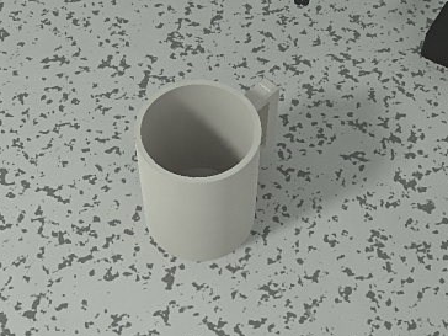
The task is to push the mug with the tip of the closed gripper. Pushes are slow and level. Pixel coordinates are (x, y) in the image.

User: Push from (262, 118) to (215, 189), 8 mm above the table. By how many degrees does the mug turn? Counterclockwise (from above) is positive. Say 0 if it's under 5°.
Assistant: 0
